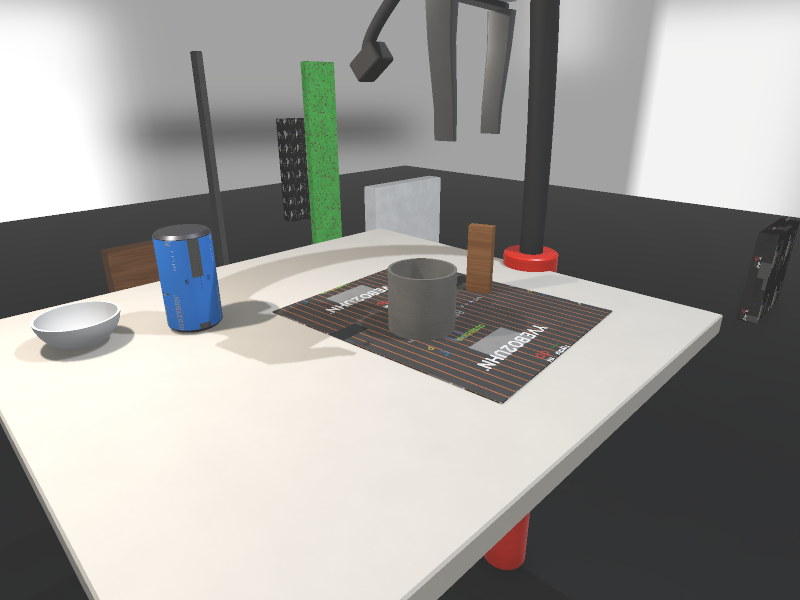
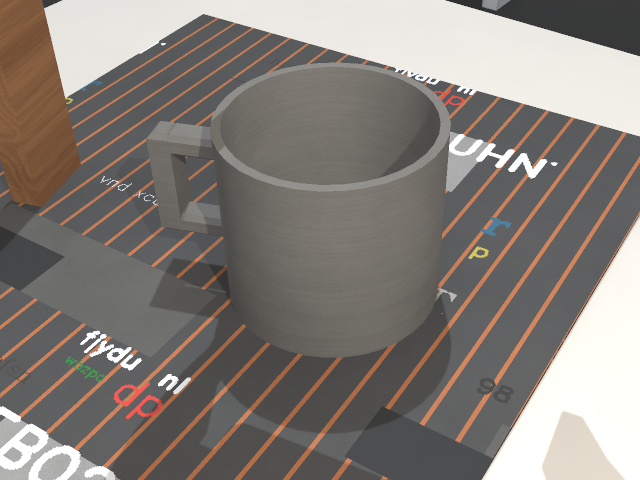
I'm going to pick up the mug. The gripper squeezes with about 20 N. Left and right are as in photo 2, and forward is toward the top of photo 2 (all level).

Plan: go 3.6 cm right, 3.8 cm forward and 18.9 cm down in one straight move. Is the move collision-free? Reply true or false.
true
